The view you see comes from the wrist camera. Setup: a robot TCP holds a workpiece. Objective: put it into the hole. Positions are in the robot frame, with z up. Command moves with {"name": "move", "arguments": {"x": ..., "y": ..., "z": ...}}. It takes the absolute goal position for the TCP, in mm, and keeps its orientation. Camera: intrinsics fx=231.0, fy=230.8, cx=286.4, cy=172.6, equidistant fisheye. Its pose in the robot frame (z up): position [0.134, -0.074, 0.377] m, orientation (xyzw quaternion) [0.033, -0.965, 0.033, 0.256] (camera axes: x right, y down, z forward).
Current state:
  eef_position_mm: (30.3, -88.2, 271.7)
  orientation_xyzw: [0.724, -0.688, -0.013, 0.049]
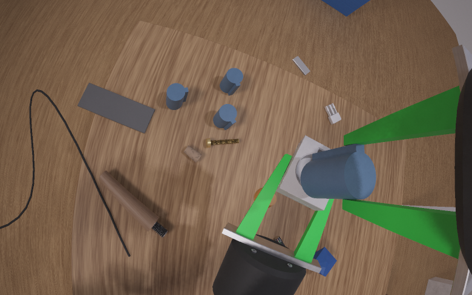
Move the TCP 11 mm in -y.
{"name": "move", "arguments": {"x": 30.3, "y": -99.2, "z": 271.7}}
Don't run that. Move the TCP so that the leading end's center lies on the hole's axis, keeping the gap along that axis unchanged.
{"name": "move", "arguments": {"x": 27.2, "y": -96.4, "z": 272.0}}
